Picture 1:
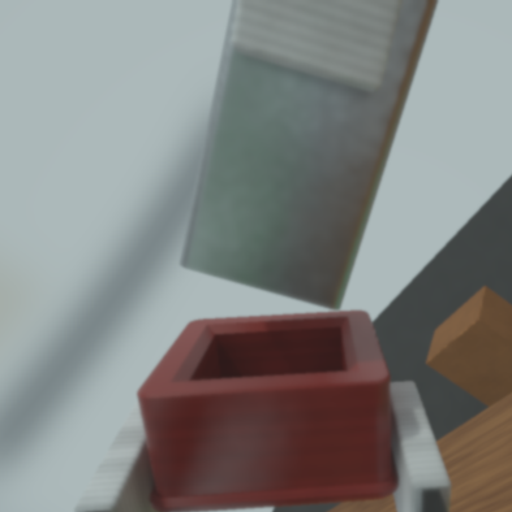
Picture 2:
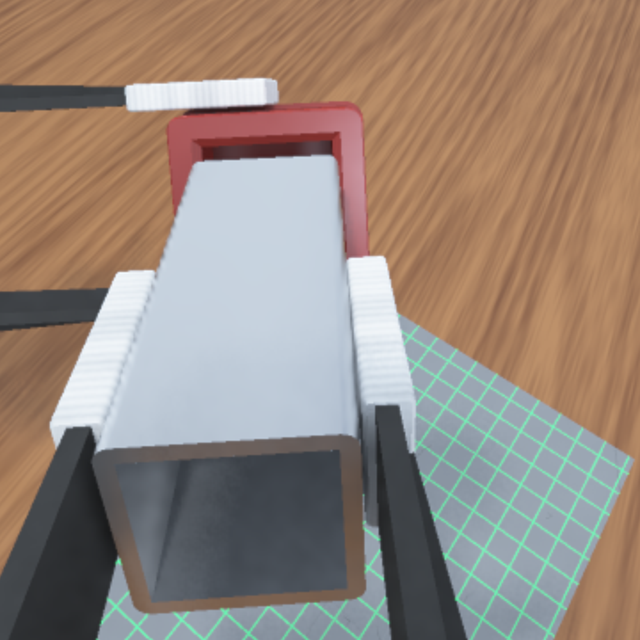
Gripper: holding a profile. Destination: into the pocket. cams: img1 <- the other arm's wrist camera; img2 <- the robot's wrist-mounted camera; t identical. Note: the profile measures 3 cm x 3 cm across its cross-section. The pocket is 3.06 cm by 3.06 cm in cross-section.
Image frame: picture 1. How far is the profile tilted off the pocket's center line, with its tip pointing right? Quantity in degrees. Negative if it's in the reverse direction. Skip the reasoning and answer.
-19

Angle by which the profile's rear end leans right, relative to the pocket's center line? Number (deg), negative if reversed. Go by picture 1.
19
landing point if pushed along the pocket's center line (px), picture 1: [274, 342]
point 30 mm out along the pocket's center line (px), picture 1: [258, 199]
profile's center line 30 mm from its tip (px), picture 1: [307, 119]
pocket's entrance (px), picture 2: [270, 209]
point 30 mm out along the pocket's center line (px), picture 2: [261, 233]
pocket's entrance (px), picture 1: [272, 344]
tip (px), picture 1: [267, 270]

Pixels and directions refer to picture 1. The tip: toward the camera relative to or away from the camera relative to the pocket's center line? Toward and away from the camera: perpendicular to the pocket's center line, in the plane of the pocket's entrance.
away
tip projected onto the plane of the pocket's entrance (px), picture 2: [274, 210]
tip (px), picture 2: [270, 222]
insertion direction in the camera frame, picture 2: [-0.06, -0.15, 0.99]
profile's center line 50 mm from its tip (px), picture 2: [254, 385]

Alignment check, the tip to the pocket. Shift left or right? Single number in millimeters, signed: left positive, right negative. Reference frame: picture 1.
0.5
